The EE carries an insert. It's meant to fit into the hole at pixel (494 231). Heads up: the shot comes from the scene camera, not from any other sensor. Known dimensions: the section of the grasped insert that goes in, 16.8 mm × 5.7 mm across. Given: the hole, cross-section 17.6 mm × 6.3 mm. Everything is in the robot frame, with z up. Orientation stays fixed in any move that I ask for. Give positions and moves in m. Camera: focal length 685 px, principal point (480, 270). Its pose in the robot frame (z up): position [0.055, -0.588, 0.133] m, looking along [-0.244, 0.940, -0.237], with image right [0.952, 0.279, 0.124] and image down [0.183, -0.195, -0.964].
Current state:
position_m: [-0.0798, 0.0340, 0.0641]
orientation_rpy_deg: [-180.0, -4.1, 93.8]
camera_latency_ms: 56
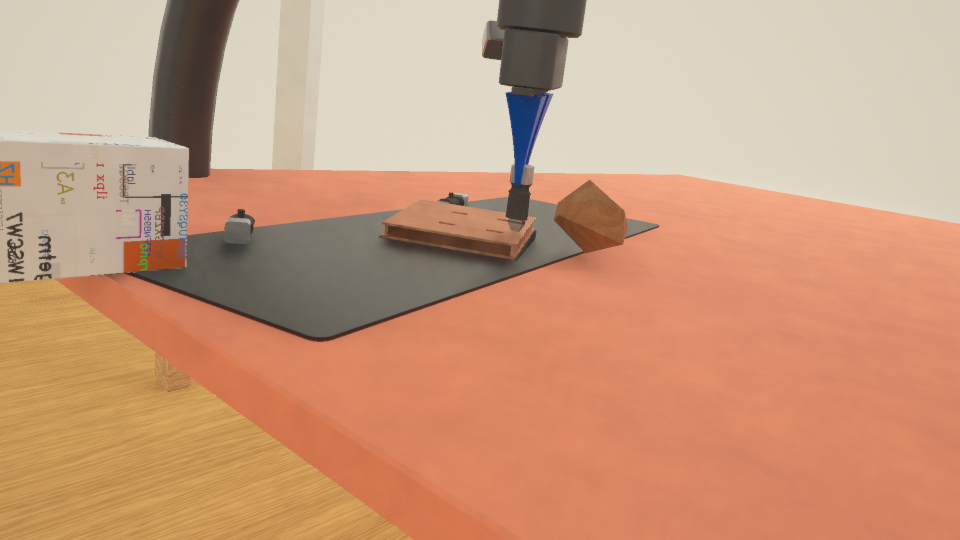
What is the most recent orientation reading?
[-180.0, -4.1, 93.8]

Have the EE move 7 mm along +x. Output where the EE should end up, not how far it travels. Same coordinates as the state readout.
[-0.0728, 0.0340, 0.0641]
